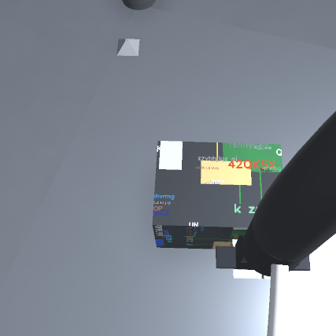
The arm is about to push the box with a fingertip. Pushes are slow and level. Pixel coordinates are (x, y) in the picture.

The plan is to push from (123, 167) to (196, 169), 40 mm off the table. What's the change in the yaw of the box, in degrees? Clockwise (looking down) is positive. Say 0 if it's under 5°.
19

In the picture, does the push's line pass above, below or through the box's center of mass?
Above it

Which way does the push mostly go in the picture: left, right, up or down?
right
